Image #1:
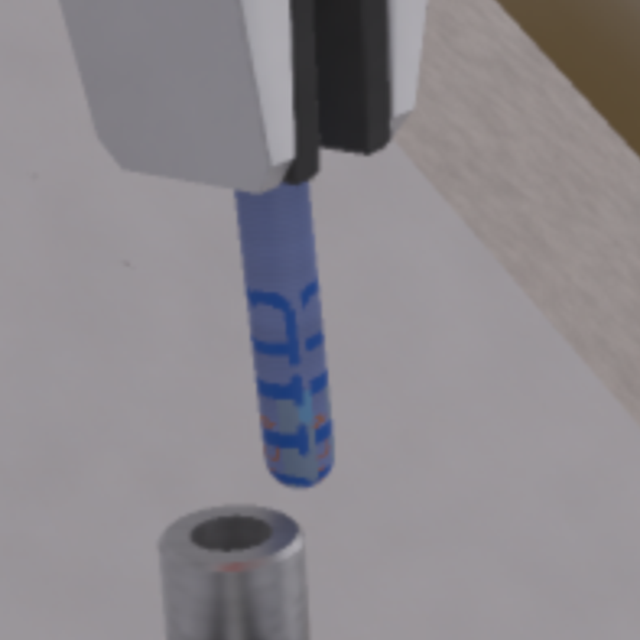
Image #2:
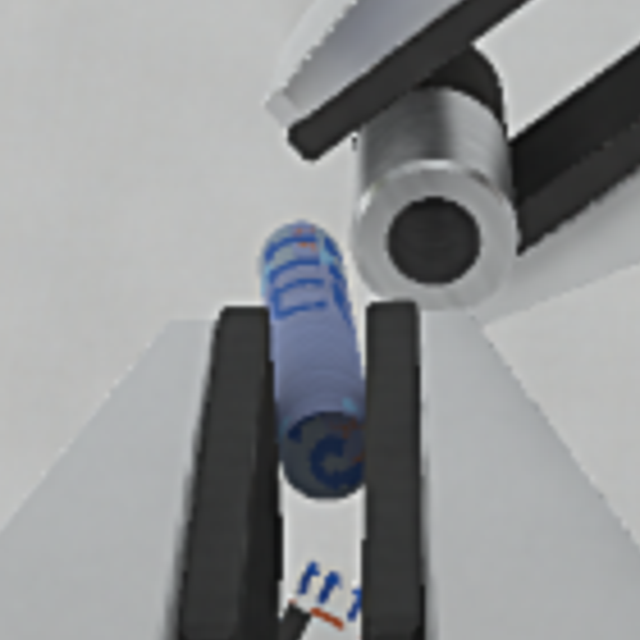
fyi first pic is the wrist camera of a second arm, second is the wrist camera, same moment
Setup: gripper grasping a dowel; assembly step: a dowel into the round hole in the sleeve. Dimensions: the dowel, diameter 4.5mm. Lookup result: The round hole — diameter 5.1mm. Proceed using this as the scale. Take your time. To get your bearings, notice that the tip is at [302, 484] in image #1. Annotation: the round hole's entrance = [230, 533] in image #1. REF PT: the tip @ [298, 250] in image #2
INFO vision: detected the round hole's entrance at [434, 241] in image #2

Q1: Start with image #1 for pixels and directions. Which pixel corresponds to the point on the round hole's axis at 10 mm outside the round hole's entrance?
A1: [221, 382]

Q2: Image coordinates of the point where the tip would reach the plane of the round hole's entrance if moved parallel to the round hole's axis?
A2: [303, 491]

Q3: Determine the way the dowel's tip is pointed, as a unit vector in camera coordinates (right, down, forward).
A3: [0.10, 0.89, 0.45]

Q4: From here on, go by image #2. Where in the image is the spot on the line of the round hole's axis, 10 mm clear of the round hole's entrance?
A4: [436, 311]

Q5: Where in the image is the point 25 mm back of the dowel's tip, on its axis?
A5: [326, 439]

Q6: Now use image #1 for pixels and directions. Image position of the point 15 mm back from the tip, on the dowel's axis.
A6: [280, 267]

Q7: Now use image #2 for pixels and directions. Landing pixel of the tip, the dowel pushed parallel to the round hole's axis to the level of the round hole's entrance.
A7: [298, 246]

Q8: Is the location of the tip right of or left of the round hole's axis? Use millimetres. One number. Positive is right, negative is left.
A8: -7.3

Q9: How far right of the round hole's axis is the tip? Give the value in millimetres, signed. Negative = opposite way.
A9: -7.3

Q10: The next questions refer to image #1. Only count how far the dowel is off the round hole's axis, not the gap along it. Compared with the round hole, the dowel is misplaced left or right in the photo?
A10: Right

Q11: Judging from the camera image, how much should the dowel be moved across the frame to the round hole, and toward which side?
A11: 4.7 mm toward the left

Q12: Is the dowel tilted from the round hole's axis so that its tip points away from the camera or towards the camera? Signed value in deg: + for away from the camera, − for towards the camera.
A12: 4

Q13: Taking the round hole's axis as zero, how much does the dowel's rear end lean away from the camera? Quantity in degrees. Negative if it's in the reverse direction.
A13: -4
